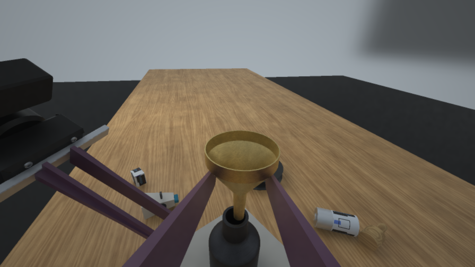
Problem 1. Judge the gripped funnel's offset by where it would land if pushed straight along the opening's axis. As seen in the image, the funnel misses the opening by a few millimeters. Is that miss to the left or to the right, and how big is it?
To the right, 3 mm
